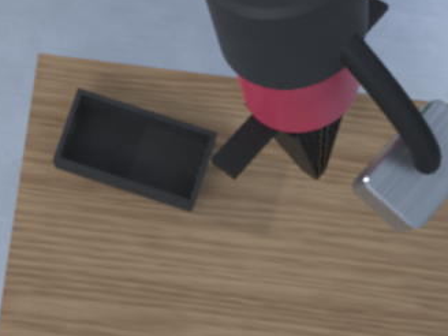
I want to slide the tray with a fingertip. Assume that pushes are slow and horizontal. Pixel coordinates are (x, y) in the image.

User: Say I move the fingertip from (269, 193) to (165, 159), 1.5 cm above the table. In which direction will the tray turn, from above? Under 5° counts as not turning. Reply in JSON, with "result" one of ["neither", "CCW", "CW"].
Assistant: {"result": "neither"}
